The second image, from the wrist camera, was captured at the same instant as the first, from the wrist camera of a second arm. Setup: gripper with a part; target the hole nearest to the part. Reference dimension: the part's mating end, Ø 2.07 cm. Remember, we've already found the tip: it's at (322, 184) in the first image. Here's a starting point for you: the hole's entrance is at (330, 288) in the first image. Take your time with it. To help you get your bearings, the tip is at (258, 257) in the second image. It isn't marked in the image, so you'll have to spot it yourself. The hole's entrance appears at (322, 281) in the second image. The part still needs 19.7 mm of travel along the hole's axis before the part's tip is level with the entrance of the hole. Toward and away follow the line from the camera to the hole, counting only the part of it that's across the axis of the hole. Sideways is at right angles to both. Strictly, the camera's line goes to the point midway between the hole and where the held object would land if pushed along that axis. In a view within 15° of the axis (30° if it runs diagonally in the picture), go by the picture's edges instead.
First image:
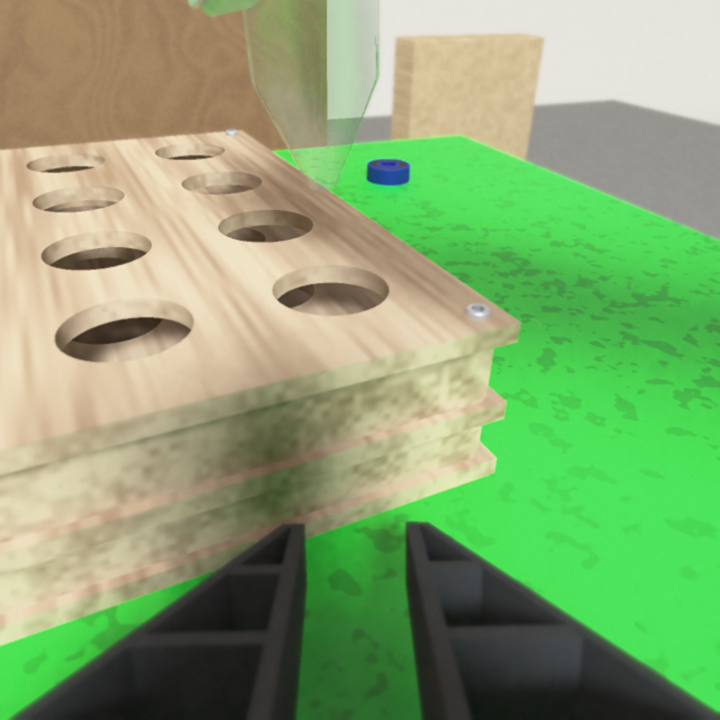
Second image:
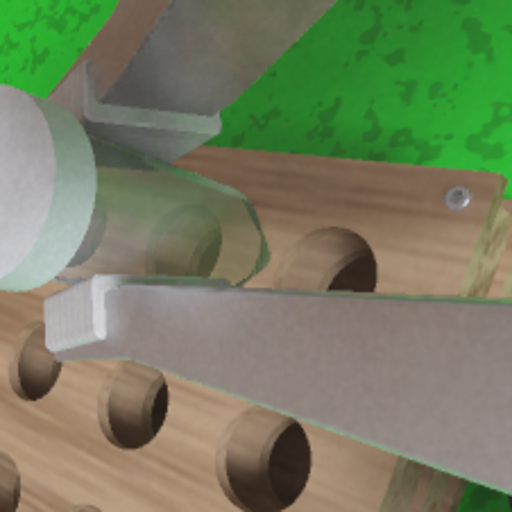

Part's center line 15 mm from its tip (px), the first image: (317, 98)
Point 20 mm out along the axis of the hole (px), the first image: (330, 186)
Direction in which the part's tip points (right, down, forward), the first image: [0.03, 0.75, 0.66]
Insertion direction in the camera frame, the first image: [-0.02, 0.85, 0.53]
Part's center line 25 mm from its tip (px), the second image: (185, 238)
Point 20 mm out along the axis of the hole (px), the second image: (268, 256)
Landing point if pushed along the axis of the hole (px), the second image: (311, 281)
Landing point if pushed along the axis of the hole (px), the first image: (323, 283)
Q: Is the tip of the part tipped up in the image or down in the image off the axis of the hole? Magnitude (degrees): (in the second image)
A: 5° up
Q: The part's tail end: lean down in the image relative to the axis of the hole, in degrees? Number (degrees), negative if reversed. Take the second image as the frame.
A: 5
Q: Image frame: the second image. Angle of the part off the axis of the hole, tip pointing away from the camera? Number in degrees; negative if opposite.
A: 8
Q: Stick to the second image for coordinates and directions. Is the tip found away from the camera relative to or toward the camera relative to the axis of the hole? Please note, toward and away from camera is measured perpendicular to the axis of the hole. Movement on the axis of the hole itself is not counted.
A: Away
